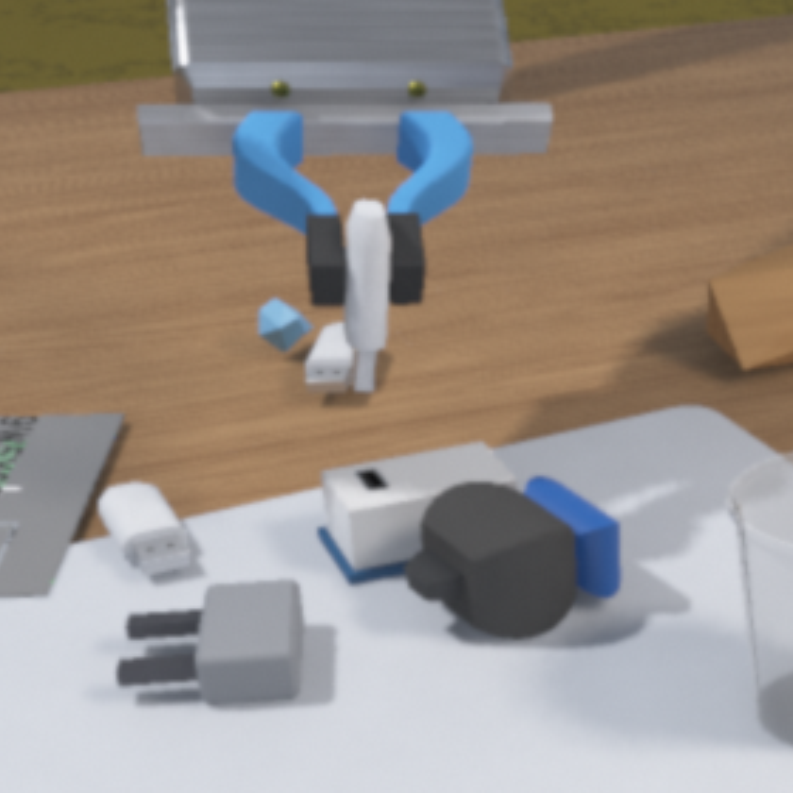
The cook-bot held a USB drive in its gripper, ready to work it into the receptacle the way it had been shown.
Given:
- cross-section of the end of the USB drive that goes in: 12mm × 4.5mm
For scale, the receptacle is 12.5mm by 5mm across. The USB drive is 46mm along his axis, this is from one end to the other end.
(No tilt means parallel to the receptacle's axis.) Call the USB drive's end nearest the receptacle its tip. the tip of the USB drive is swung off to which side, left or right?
left
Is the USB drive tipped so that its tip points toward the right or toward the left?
Its tip points toward the left.
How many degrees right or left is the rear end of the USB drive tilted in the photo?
8° right.
